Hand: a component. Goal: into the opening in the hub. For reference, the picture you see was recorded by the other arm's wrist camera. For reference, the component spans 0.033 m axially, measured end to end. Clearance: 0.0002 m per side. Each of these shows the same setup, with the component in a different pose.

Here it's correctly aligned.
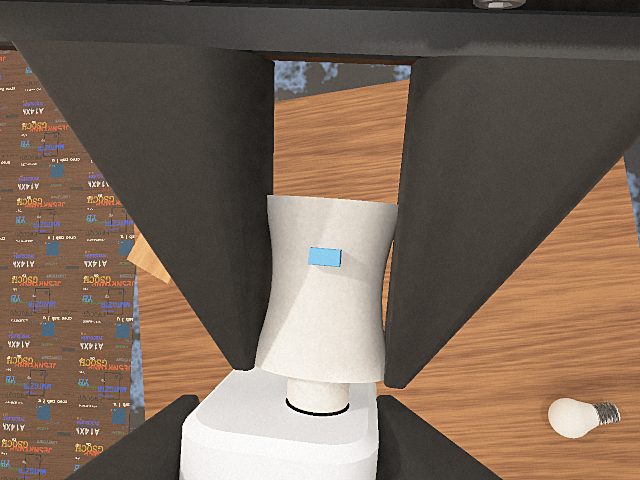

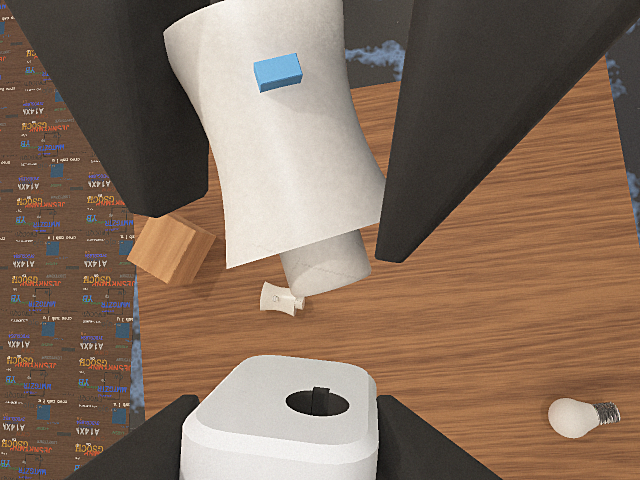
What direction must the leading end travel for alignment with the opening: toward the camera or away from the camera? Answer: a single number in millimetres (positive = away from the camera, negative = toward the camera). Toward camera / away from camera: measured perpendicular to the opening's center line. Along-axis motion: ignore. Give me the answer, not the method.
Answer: +18
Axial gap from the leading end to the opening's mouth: 22 mm

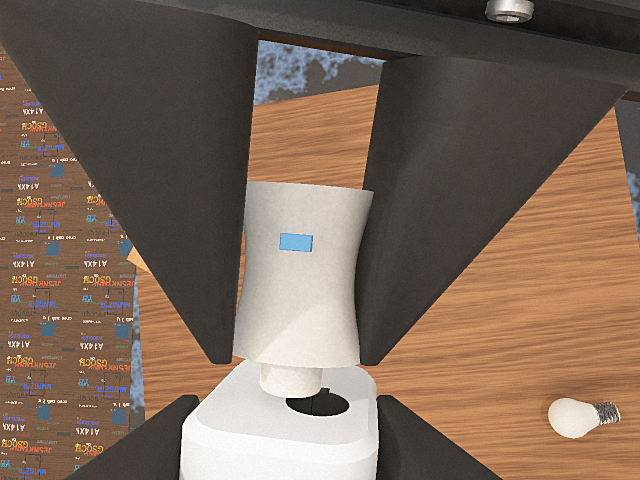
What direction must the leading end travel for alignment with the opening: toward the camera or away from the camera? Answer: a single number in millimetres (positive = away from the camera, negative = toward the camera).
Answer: 0
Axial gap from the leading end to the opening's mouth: 2 mm

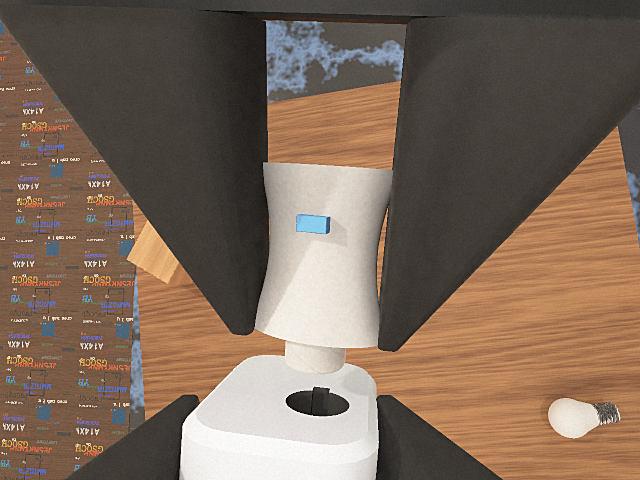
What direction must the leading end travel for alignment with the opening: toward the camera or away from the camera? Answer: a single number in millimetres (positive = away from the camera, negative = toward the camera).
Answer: -3
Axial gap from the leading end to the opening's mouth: 6 mm

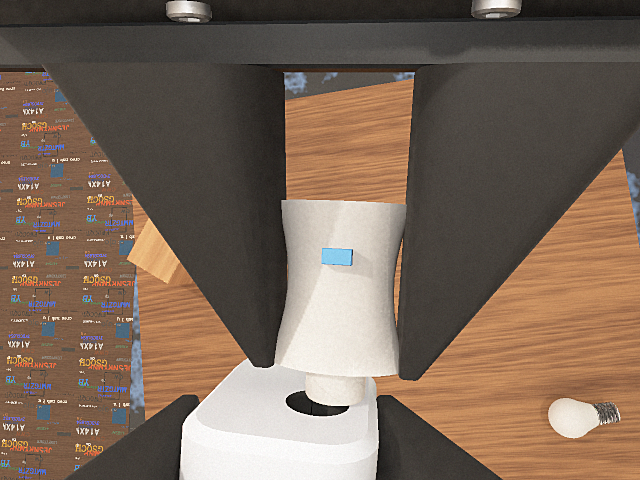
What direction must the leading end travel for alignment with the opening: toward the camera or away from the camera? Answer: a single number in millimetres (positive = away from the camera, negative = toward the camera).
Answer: -3
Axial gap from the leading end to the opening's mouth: 0 mm

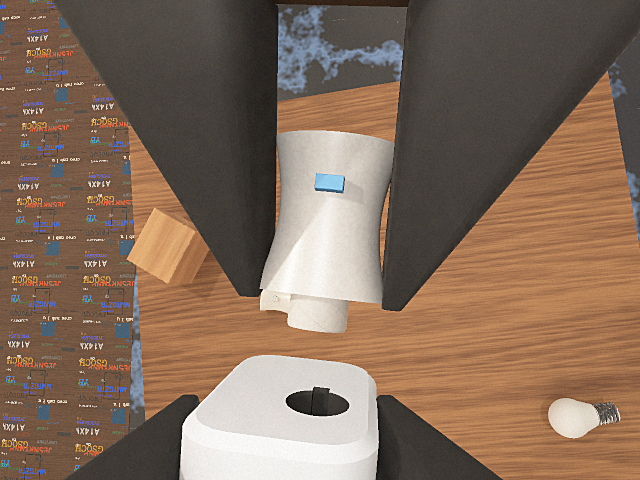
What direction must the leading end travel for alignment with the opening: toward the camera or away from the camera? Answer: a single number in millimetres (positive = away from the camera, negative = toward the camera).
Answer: -4
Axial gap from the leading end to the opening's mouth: 11 mm

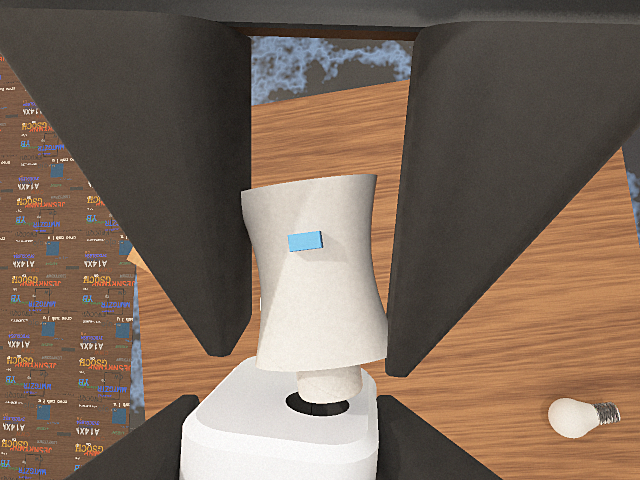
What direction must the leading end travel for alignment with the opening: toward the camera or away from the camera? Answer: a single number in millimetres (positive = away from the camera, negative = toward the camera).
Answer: +3
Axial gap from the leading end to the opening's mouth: 3 mm

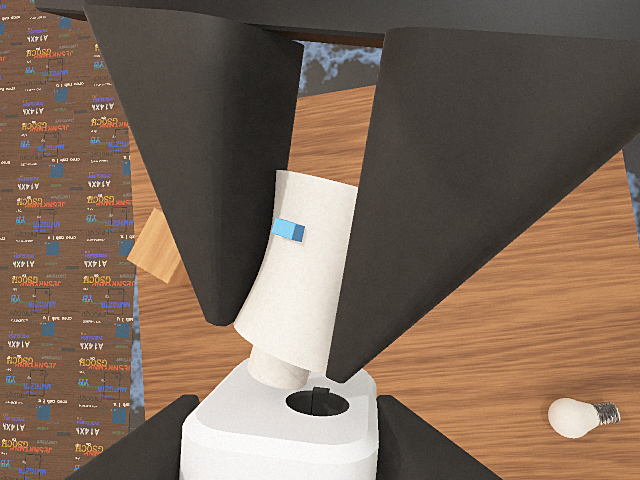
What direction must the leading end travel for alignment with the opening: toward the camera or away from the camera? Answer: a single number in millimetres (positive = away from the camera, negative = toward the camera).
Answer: -1
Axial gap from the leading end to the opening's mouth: 4 mm
